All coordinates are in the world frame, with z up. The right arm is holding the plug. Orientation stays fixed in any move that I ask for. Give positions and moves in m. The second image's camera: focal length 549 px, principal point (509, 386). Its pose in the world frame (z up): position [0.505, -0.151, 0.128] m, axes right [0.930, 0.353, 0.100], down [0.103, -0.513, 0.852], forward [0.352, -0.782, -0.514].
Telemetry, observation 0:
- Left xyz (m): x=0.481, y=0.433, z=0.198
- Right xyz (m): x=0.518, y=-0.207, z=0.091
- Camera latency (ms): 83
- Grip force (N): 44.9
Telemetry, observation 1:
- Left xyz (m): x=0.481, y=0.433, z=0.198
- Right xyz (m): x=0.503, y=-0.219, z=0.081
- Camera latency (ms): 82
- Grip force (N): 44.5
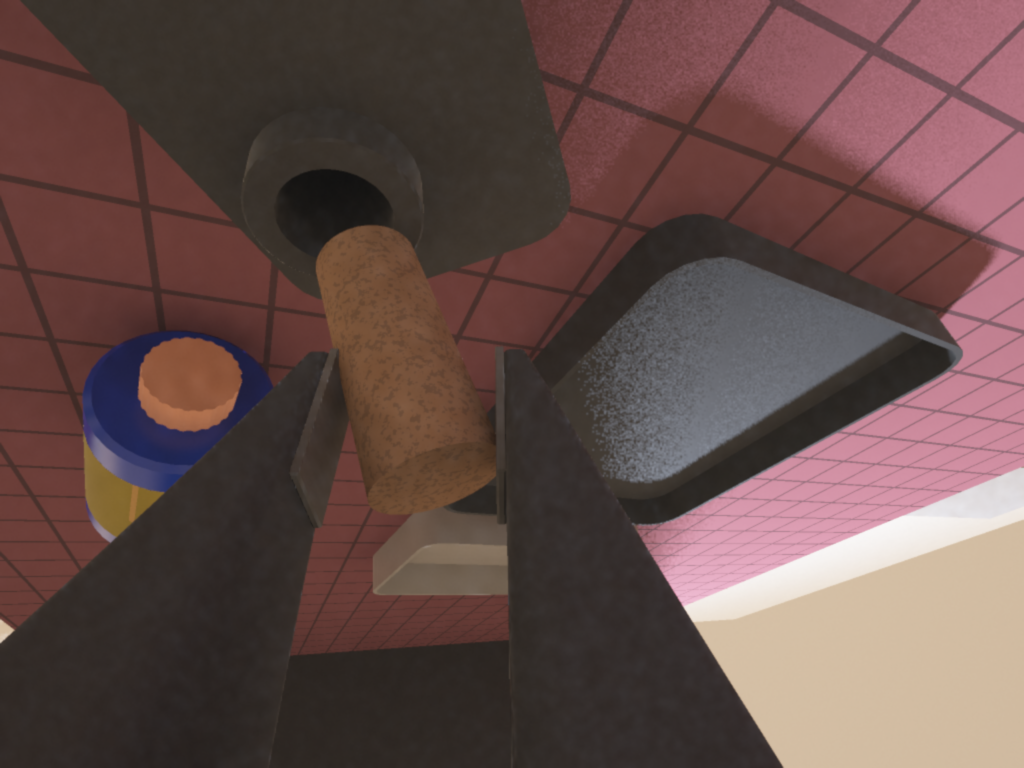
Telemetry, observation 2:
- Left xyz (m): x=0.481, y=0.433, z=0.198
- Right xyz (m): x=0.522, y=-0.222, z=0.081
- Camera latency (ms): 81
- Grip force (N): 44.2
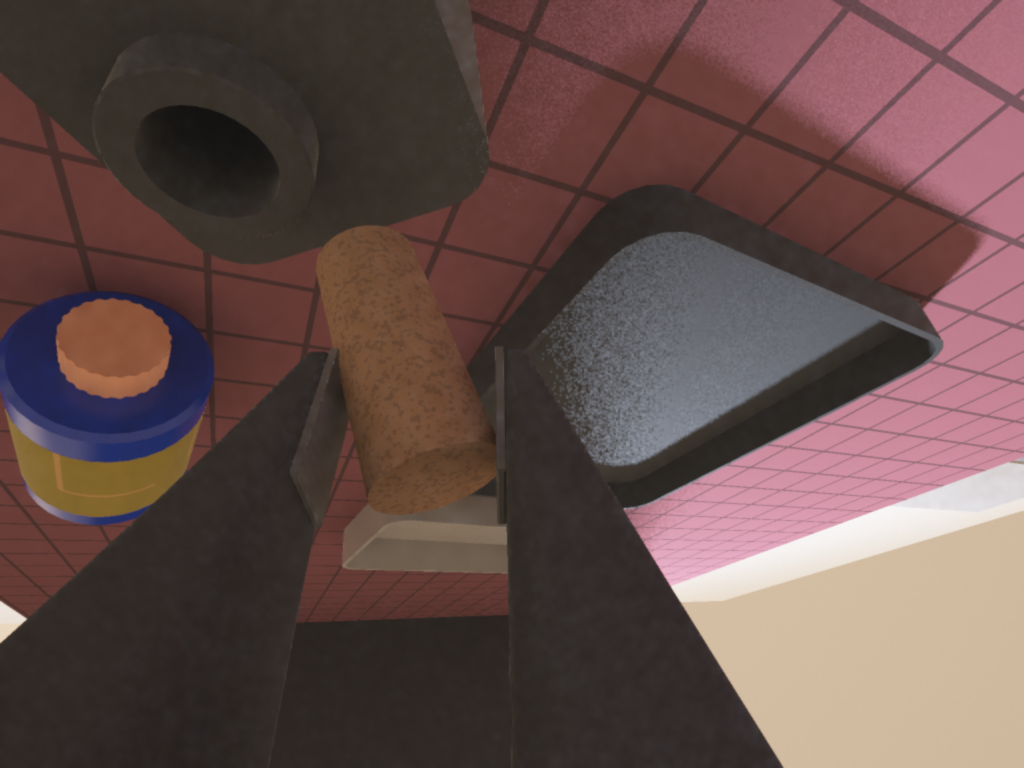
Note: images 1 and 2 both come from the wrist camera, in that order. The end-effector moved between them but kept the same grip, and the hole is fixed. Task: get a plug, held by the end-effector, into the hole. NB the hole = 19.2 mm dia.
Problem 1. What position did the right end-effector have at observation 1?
x=0.503, y=-0.219, z=0.081

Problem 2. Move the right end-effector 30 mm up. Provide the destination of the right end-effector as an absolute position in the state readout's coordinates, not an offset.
x=0.522, y=-0.222, z=0.111
